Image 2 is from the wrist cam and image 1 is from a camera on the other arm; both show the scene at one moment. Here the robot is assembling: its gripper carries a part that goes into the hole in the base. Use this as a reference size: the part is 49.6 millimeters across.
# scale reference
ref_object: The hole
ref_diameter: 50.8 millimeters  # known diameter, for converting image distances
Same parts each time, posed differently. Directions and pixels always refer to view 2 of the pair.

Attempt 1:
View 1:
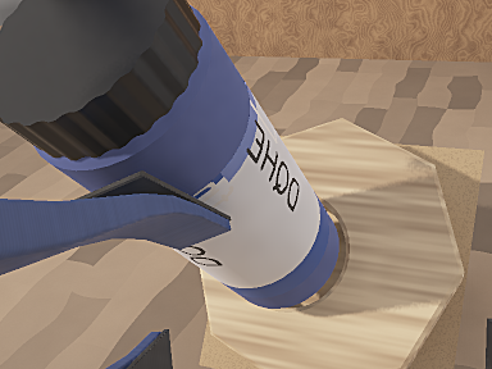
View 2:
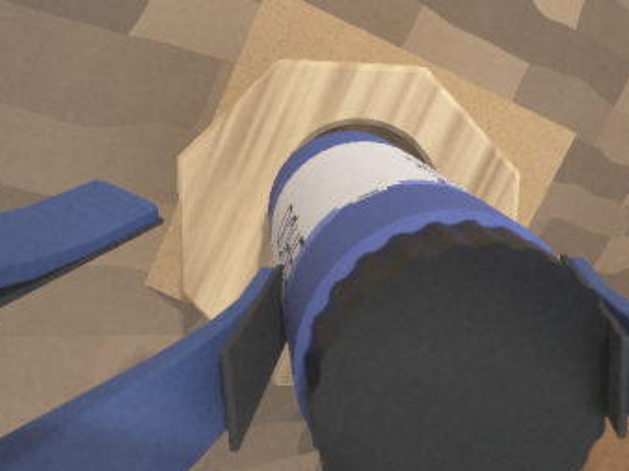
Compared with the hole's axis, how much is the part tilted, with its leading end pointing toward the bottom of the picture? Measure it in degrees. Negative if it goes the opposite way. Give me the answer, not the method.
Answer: 0
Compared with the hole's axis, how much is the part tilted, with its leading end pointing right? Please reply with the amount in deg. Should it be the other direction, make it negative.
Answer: -15

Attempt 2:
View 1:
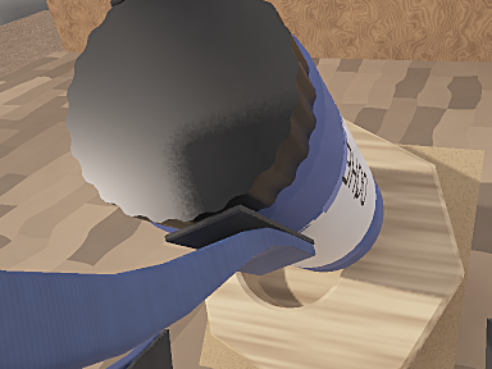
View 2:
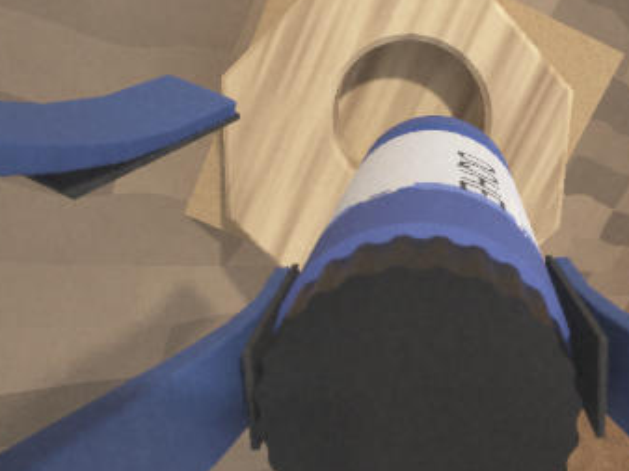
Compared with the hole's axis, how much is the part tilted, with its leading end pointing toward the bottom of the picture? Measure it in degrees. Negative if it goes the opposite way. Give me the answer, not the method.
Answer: 0
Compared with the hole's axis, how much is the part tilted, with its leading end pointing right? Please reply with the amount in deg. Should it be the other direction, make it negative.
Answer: +3

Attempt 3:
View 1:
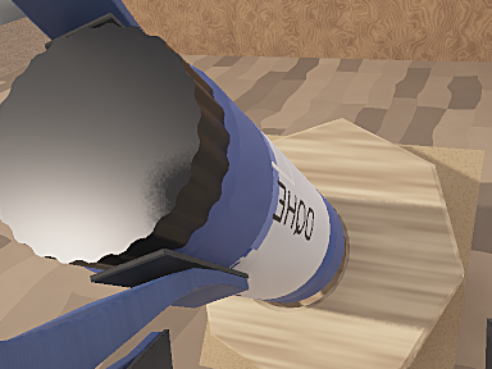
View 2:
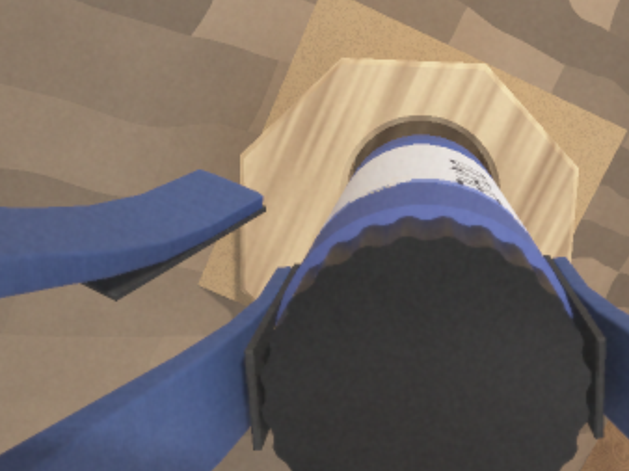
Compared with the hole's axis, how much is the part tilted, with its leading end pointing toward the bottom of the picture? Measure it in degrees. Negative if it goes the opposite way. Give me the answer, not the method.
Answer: 0
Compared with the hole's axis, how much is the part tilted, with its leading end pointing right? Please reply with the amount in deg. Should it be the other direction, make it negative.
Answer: 0

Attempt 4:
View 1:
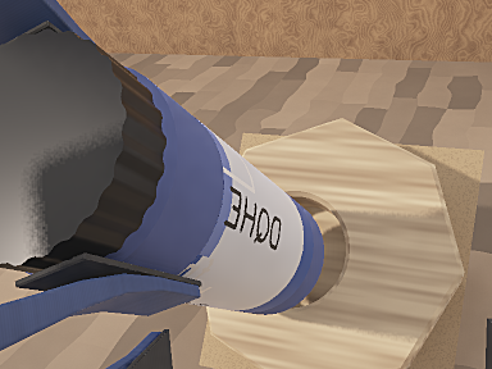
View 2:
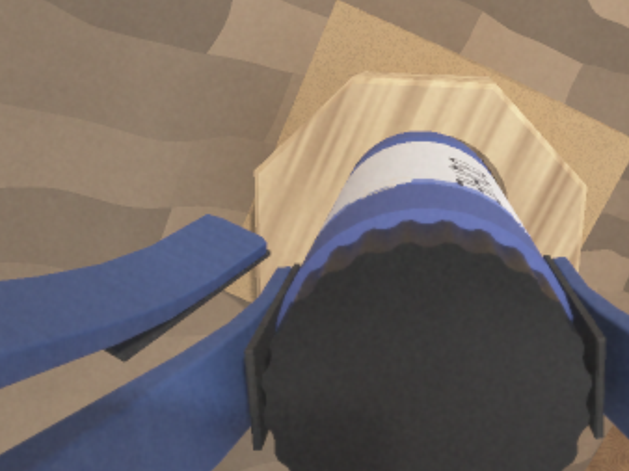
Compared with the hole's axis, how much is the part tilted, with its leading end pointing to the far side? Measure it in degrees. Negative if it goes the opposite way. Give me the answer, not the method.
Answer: +2
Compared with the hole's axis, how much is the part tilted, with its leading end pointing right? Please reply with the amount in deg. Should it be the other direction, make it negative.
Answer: -2

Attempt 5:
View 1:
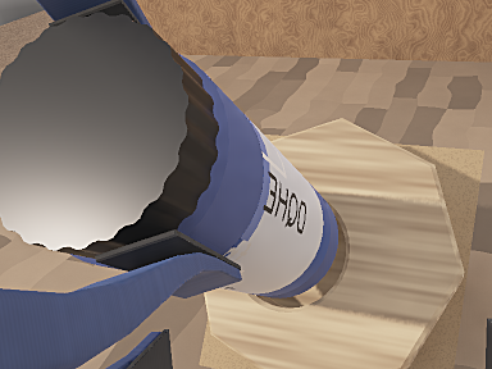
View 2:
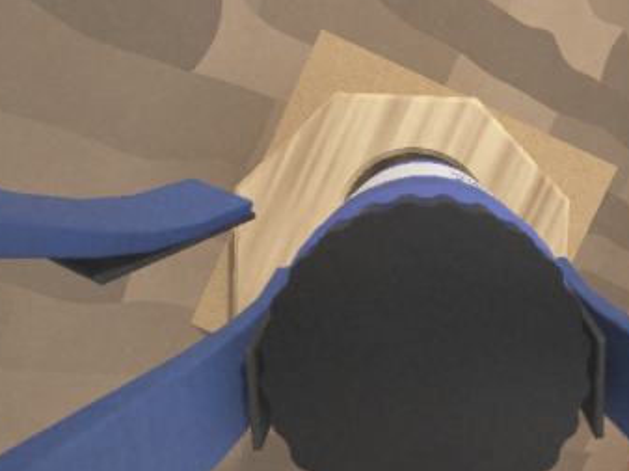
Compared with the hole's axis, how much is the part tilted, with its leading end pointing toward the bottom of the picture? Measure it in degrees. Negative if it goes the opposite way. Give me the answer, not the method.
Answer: 0
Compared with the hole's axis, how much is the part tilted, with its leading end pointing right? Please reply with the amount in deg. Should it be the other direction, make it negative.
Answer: 0
